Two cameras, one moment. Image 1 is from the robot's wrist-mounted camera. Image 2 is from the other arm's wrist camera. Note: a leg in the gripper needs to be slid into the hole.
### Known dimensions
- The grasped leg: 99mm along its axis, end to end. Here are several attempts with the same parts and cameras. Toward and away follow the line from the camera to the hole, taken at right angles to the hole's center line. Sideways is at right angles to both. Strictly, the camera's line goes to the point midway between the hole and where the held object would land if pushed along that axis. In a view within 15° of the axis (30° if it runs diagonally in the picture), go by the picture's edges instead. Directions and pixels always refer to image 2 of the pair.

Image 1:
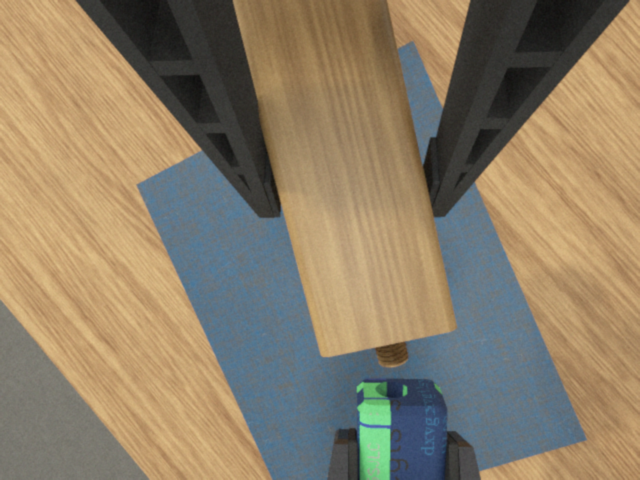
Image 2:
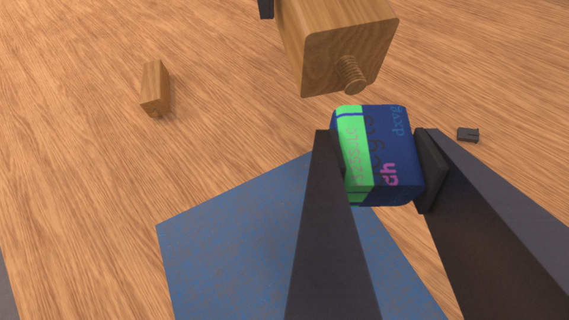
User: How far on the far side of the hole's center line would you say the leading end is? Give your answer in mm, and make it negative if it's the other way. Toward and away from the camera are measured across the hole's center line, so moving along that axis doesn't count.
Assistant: -3.7

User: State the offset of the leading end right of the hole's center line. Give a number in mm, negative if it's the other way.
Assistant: 1.2

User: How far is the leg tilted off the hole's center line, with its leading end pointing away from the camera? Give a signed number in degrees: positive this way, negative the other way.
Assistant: 5

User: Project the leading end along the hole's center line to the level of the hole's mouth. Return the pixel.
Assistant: [359, 112]

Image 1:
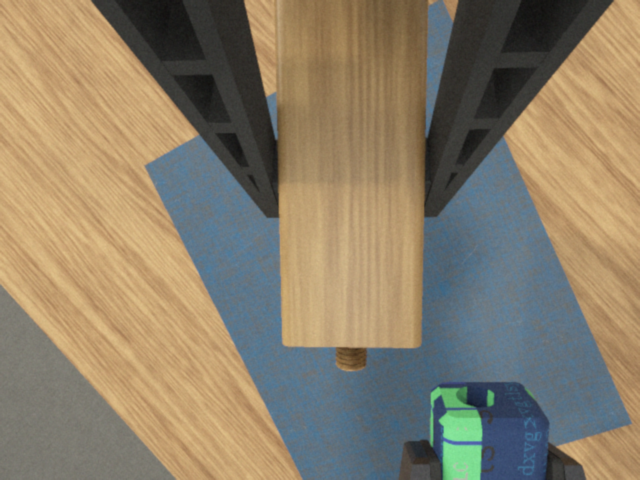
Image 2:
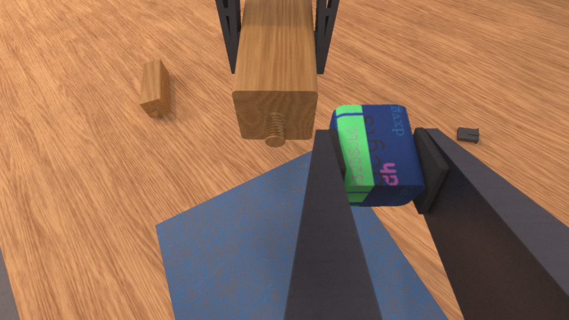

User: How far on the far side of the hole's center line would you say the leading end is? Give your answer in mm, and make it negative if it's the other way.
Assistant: 10.9

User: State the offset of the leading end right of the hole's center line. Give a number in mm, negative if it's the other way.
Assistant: -29.1

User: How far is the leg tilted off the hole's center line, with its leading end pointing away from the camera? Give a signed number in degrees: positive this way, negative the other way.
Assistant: -3

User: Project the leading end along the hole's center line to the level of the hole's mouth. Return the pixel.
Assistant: [274, 143]

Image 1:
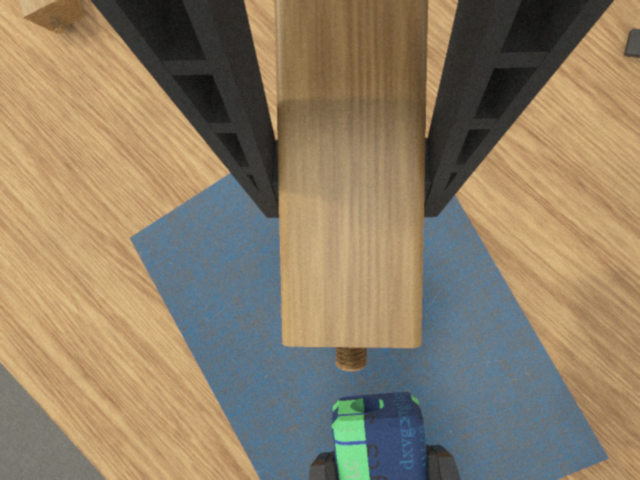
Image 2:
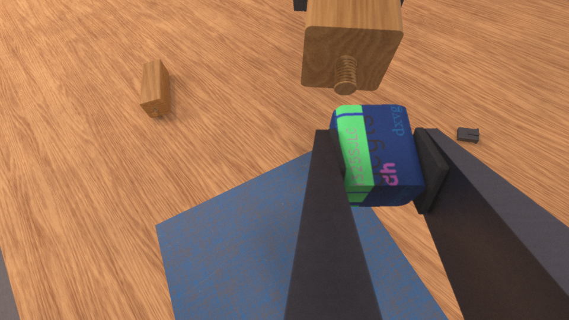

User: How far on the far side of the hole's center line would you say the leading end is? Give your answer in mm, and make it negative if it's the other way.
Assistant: -2.4

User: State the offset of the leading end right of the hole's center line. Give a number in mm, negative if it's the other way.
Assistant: -2.3

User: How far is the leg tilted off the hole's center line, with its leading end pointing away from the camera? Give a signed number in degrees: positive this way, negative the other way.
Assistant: 3

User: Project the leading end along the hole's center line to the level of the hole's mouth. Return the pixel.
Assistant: [349, 117]

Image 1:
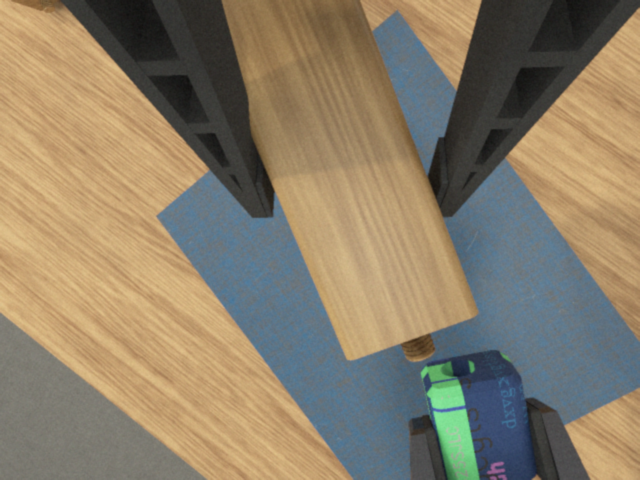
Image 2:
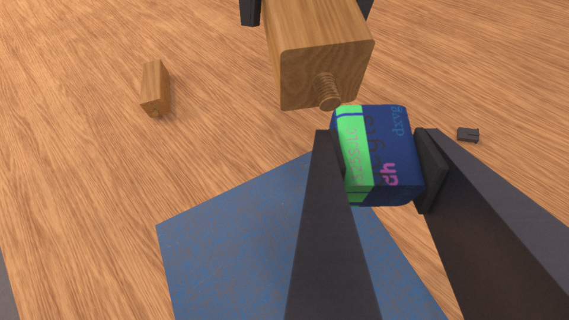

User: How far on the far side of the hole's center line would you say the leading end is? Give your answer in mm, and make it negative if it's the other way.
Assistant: -2.4

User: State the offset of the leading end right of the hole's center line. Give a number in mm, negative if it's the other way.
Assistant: -7.9

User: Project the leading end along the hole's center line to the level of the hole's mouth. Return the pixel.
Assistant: [332, 119]

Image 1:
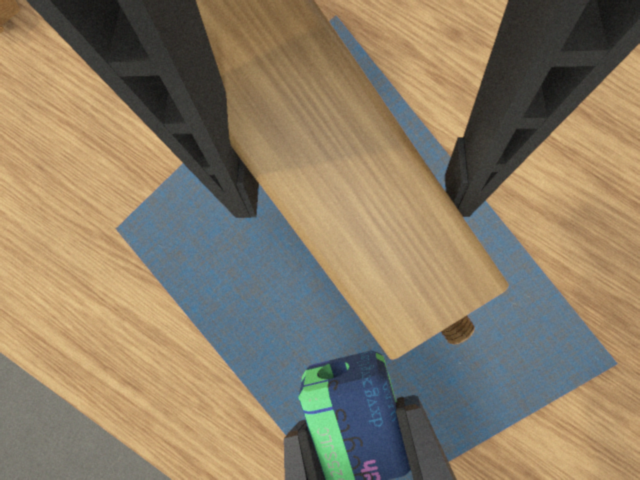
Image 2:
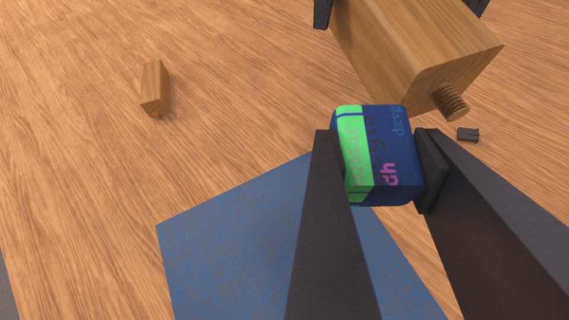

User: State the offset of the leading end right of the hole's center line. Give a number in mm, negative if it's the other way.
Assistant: 30.0

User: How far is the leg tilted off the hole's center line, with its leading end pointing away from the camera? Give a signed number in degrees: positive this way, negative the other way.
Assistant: 11

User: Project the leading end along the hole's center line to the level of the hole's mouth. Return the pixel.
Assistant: [459, 118]

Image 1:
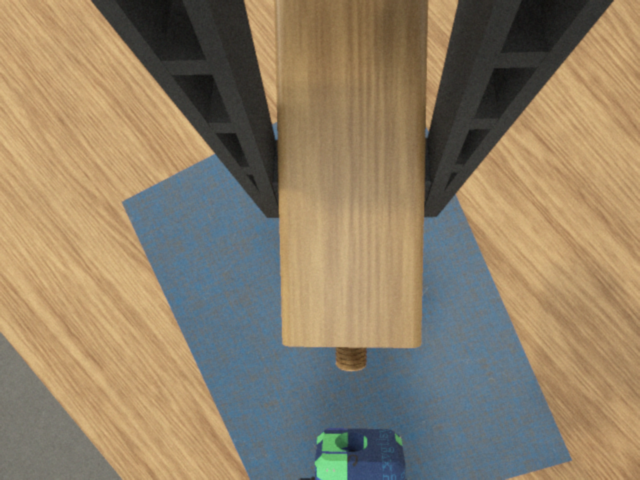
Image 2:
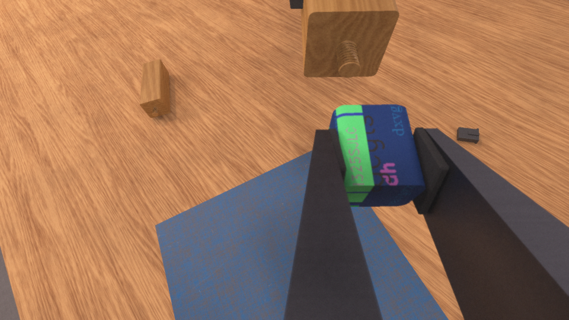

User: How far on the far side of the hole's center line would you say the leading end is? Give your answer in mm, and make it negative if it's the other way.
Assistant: 0.0

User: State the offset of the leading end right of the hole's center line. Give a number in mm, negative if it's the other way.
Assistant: 0.0

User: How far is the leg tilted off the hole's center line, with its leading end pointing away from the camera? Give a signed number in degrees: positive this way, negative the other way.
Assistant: 0

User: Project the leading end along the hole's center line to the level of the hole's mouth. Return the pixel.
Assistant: [356, 120]
